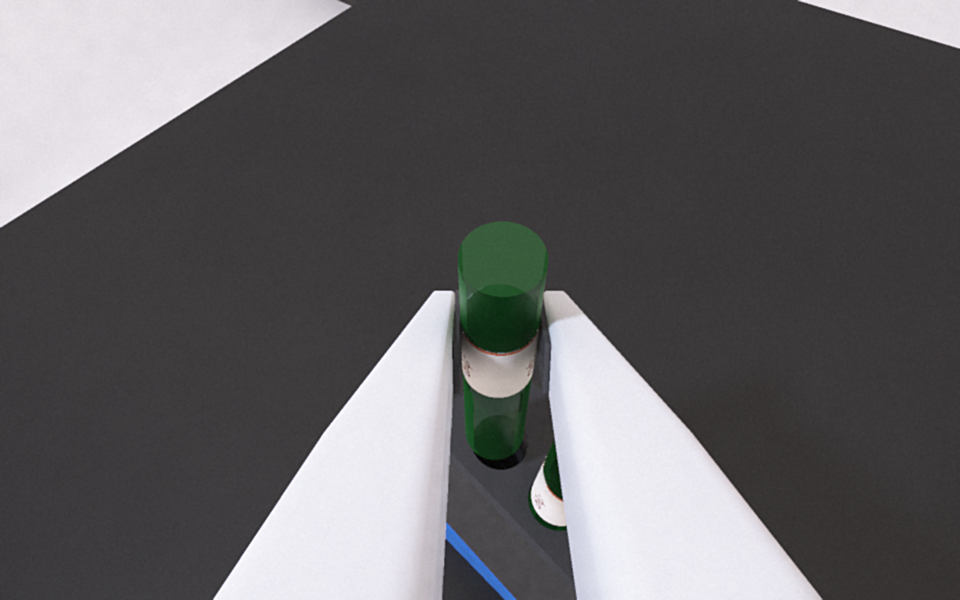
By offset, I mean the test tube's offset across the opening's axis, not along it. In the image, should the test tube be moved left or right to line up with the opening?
Right

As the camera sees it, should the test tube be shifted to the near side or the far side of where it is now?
the far side

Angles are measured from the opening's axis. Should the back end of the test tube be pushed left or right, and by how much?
Right, 4°
